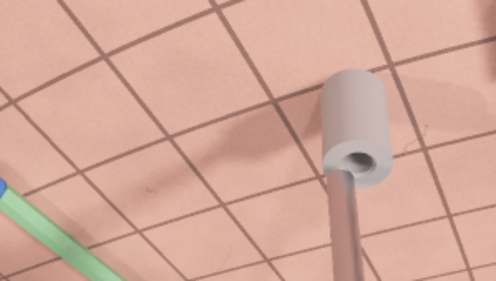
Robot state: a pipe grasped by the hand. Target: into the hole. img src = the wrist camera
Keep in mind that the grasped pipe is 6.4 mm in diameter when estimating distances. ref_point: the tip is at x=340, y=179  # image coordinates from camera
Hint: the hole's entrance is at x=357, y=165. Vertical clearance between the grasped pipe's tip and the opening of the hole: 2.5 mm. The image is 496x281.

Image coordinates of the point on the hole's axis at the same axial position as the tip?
x=358, y=173
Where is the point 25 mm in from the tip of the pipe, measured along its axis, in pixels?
x=348, y=268
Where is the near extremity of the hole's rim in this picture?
x=357, y=154
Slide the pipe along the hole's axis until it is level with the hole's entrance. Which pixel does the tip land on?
x=339, y=171
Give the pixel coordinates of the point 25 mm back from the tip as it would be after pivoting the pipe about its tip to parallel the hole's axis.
x=343, y=268
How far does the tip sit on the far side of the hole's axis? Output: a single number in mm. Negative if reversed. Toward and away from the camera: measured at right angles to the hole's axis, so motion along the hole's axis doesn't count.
1.7
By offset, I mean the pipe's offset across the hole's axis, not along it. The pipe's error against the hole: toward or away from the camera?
Away
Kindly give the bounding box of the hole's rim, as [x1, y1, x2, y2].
[342, 154, 373, 175]
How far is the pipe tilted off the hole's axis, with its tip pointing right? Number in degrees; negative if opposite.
-2
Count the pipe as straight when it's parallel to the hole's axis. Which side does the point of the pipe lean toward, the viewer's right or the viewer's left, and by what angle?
The viewer's left, 2°
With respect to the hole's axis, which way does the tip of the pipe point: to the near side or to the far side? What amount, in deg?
0 degrees
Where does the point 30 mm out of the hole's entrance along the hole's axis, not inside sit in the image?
x=364, y=272
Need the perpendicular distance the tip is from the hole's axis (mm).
4.5 mm
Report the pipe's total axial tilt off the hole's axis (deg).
2 degrees
